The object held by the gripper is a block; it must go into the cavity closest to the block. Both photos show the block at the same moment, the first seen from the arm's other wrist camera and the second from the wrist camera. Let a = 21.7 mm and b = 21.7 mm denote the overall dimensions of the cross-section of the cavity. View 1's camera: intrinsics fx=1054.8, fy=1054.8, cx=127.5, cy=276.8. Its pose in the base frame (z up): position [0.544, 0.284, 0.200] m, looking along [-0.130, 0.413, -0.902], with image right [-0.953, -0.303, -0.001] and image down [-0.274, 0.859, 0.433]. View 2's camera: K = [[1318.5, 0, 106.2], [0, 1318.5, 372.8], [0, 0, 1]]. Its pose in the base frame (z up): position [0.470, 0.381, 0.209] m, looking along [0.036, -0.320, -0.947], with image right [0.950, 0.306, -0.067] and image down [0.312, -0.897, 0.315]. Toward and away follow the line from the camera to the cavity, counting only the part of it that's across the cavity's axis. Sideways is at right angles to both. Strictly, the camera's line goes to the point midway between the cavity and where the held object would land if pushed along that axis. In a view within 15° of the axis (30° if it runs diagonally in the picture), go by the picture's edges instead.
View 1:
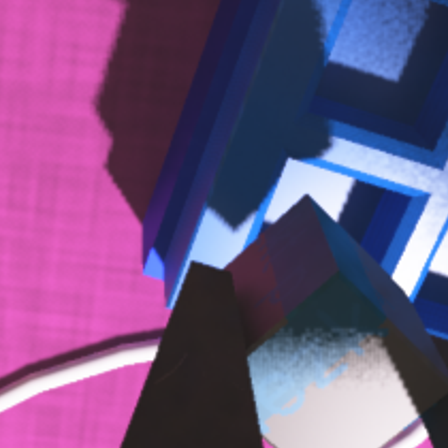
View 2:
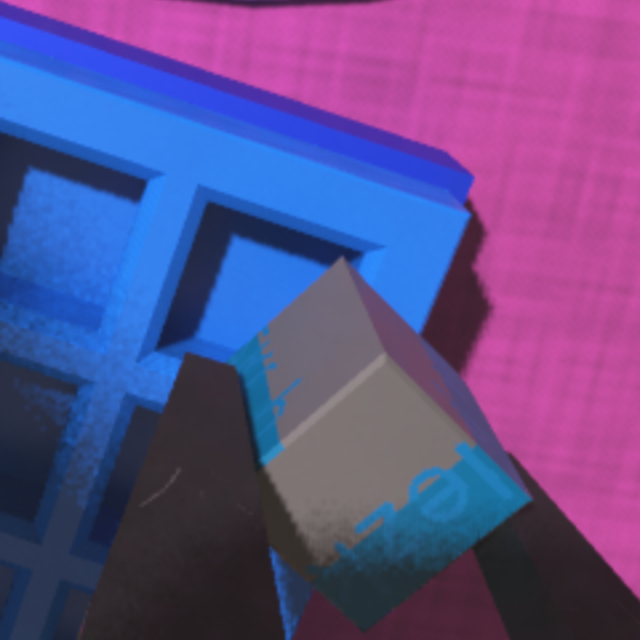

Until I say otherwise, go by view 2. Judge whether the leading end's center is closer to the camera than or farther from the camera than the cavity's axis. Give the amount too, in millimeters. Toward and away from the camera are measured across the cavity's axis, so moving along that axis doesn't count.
farther, 4.1 mm
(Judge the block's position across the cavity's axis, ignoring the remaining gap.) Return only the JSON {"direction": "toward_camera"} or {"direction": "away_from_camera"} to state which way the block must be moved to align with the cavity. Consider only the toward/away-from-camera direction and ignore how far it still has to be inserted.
{"direction": "toward_camera"}
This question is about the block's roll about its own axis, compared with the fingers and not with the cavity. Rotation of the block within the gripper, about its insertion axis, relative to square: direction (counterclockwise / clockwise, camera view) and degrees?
clockwise, 26.8°
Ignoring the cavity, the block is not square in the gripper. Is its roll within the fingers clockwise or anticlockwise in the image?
Clockwise
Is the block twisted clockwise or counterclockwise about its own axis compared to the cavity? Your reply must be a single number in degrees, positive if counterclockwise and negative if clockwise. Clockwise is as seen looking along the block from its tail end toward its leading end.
-26.8
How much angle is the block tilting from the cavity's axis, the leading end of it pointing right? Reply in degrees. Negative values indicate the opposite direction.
-0.9
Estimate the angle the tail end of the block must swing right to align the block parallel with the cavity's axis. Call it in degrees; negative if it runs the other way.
-0.9
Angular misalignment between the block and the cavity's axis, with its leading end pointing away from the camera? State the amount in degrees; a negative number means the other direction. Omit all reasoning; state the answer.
-4.0
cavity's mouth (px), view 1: (327, 240)
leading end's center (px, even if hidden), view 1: (301, 289)
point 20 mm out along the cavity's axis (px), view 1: (350, 295)
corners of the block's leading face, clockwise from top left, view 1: (203, 289), (306, 196), (399, 289), (296, 376)
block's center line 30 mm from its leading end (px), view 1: (331, 387)
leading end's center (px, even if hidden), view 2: (334, 378)
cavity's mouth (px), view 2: (258, 307)
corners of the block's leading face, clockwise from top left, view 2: (211, 378), (341, 262), (457, 379), (327, 488)
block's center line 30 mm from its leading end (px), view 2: (374, 499)
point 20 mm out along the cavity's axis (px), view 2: (265, 353)
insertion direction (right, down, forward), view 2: [0.07, -0.31, 0.95]
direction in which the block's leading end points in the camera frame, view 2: [0.03, -0.37, 0.93]
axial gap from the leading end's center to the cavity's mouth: 22.4 mm
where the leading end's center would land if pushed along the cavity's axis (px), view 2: (317, 324)
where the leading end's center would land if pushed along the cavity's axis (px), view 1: (281, 228)
